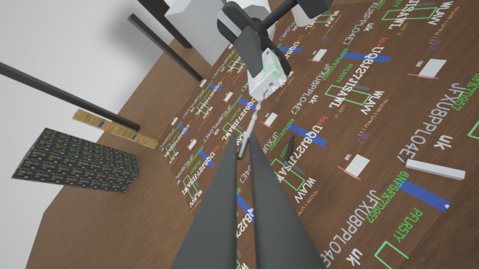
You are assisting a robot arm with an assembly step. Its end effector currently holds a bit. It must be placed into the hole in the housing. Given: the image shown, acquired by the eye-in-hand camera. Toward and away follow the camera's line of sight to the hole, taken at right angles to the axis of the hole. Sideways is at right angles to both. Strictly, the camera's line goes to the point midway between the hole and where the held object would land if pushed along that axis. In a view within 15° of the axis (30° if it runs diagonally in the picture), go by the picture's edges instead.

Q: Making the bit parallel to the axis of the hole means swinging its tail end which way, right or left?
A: Right
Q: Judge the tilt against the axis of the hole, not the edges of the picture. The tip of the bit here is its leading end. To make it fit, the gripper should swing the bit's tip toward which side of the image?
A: Left
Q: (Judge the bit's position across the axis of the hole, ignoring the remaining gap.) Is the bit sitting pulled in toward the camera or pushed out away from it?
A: Pulled in toward the camera, 14.3 mm.
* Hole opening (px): (271, 84)
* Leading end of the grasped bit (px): (266, 88)
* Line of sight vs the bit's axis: 38°
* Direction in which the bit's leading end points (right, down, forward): [0.32, -0.76, 0.56]
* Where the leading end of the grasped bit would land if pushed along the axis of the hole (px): (262, 73)
